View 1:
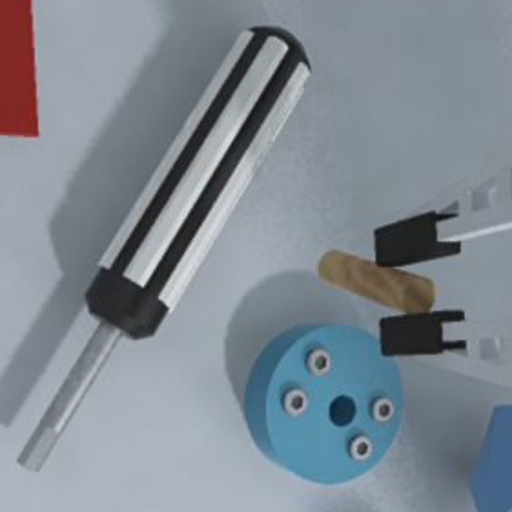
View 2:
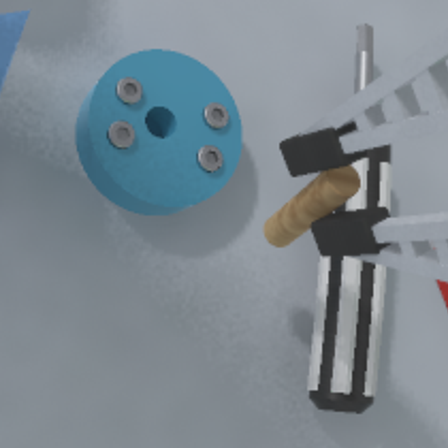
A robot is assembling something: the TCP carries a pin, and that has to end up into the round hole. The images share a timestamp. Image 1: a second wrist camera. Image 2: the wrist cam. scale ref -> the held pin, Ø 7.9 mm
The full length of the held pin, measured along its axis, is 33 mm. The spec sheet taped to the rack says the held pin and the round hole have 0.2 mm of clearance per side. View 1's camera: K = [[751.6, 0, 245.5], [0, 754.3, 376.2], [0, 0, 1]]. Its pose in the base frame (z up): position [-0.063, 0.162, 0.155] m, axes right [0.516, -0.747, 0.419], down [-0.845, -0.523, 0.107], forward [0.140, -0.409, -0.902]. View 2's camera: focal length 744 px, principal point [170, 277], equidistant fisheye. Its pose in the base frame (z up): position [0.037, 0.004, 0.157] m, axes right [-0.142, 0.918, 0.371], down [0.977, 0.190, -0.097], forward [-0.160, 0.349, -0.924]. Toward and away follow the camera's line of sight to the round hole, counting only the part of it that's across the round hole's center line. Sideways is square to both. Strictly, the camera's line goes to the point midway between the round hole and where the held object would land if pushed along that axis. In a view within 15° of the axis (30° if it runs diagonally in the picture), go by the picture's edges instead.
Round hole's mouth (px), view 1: [342, 410]
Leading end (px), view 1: [332, 267]
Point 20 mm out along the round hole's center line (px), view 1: [387, 423]
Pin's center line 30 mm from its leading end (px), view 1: [410, 293]
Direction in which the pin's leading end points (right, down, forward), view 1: [-0.41, -0.30, 0.86]
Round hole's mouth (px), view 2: [161, 122]
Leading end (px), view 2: [278, 231]
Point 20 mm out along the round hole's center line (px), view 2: [192, 96]
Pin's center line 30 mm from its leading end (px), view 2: [336, 184]
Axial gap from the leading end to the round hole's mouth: 12 mm
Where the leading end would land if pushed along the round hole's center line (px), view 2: [254, 239]
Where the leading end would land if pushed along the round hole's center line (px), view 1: [307, 268]

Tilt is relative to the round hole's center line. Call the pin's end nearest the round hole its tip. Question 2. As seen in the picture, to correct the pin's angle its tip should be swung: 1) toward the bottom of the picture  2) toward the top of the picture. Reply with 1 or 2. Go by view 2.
2

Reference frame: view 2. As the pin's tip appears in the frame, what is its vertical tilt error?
Tip tilted down

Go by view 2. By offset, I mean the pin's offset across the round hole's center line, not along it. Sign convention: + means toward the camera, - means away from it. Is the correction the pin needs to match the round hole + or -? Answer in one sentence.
The correction is +.

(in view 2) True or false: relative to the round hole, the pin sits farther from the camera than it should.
True
